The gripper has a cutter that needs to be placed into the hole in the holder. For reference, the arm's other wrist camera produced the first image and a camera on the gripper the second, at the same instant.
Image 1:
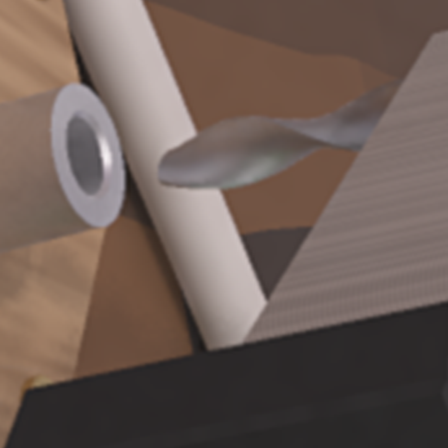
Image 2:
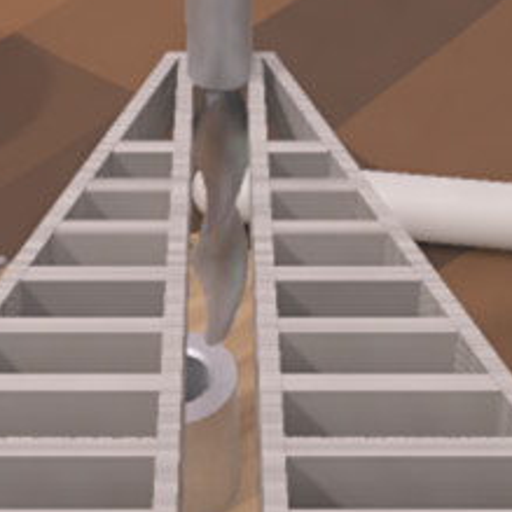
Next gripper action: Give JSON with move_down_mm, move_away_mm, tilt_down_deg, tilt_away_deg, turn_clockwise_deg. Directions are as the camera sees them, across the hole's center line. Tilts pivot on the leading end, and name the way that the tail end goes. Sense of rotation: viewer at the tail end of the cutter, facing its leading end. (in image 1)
{"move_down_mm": -4.0, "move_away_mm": -5.9, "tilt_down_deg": -2, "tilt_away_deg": -1, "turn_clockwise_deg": 0}
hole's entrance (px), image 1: (89, 154)
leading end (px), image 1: (169, 167)
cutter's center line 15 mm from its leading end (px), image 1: (283, 141)
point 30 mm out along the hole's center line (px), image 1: (321, 92)
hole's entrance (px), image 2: (177, 375)
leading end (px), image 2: (219, 326)
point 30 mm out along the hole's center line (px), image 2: (165, 219)
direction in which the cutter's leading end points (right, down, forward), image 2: [0.00, 0.88, 0.47]
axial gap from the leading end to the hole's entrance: 7 mm
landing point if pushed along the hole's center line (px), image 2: (221, 360)
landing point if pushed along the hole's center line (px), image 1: (117, 180)
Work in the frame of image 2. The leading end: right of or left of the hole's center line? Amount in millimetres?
7 mm right
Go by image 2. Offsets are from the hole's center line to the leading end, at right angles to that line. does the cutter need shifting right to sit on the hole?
no
